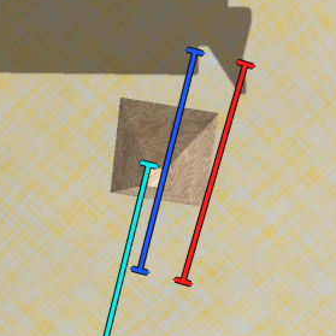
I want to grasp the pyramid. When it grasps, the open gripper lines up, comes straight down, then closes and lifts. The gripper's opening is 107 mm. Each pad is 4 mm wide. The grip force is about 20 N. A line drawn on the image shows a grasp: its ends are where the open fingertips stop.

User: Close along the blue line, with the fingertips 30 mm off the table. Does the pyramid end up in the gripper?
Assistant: Yes.
